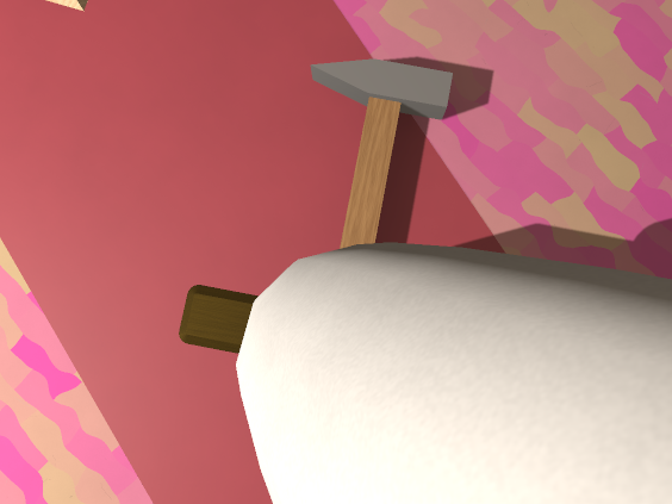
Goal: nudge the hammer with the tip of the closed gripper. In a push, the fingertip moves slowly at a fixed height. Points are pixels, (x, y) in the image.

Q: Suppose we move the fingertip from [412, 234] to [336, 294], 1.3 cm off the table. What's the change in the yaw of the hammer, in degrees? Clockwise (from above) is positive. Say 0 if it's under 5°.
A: 11
